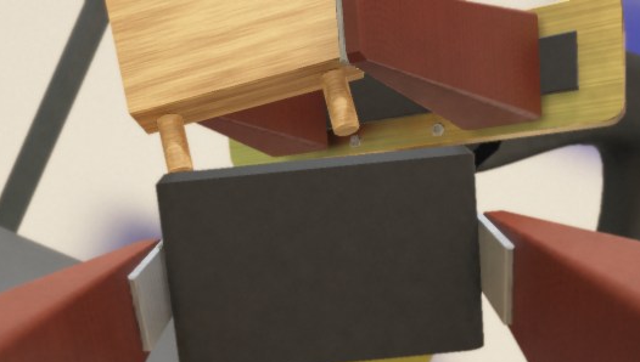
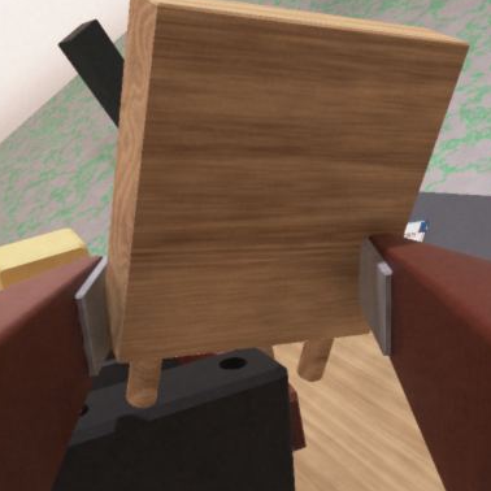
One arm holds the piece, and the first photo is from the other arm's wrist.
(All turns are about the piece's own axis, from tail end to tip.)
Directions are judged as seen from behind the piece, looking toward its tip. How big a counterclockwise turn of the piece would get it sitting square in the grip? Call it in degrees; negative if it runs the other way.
-24

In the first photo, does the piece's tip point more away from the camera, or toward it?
Toward

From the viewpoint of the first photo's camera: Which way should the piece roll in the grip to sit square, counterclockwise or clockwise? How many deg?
Counterclockwise, 24 deg

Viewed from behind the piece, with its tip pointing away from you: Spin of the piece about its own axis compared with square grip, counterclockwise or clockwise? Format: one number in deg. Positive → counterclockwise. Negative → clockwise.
24
